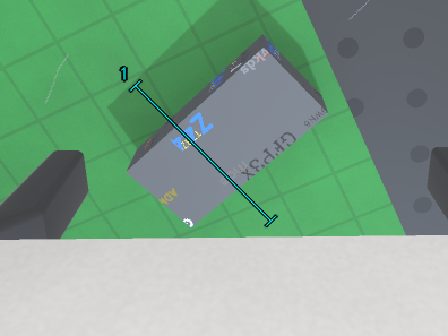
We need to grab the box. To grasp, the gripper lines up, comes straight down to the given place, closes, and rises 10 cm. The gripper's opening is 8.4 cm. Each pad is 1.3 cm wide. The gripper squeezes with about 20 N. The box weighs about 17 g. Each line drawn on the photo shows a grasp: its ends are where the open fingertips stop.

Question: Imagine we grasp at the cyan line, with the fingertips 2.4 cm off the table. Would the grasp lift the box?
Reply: No.
